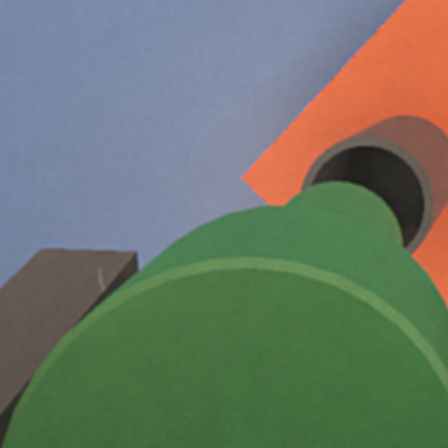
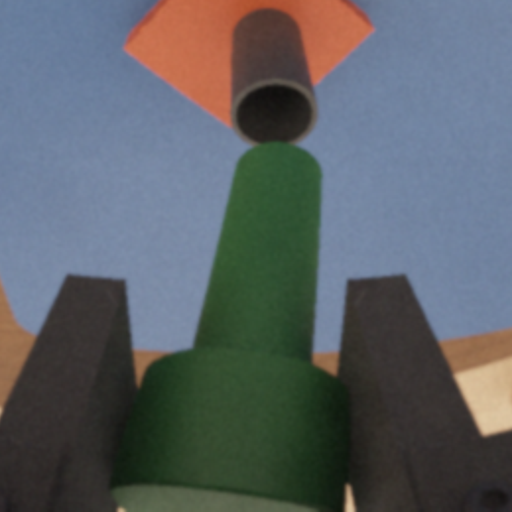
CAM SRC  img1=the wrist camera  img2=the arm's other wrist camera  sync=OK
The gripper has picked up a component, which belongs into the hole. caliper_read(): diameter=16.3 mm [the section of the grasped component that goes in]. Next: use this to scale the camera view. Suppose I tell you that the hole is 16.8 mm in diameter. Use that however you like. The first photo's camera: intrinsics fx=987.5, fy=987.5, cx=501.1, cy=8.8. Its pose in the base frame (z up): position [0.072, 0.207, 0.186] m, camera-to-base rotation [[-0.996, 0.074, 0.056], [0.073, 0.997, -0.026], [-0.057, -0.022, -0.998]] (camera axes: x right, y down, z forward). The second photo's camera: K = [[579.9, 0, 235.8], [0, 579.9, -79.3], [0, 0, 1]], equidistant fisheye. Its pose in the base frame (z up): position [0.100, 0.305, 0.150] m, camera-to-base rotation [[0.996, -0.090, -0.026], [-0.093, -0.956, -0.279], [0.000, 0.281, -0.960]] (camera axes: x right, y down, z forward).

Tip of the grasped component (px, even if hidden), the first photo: [335, 247]
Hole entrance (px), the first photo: [366, 204]
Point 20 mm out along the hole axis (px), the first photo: [334, 233]
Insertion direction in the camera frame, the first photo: [0.06, 0.02, 1.00]
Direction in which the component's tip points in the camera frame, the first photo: [-0.09, 0.03, 1.00]
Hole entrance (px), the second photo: [274, 116]
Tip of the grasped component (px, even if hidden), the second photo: [279, 170]
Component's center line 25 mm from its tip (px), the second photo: [265, 271]
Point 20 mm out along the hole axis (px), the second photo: [280, 175]
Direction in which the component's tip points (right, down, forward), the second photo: [0.14, -0.29, 0.95]
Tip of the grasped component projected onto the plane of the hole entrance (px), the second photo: [273, 110]
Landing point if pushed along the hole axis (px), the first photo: [367, 216]
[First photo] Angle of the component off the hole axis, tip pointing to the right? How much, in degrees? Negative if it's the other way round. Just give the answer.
-8
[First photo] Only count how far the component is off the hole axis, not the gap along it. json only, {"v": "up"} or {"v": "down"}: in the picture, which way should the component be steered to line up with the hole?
{"v": "up"}
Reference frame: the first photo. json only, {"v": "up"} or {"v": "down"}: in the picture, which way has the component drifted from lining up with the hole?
{"v": "down"}
